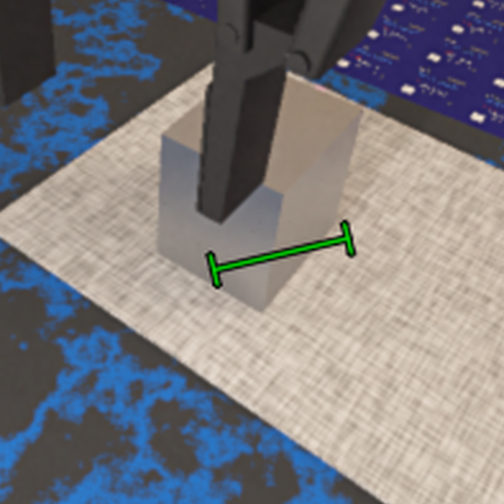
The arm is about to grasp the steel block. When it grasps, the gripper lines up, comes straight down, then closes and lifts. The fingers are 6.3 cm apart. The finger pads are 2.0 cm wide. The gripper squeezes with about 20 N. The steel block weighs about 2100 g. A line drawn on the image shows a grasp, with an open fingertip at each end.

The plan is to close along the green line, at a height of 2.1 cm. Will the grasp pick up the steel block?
No
